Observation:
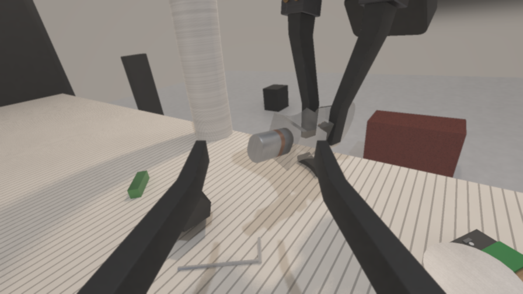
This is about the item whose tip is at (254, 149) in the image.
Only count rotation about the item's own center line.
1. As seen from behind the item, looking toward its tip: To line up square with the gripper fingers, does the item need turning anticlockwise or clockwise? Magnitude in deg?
clockwise, 17 deg

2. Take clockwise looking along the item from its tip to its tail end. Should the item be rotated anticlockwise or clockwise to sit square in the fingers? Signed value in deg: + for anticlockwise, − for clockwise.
17

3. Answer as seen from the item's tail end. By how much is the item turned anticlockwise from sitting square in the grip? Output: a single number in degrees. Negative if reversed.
17

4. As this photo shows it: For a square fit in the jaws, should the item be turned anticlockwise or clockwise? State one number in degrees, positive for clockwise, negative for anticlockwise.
-17
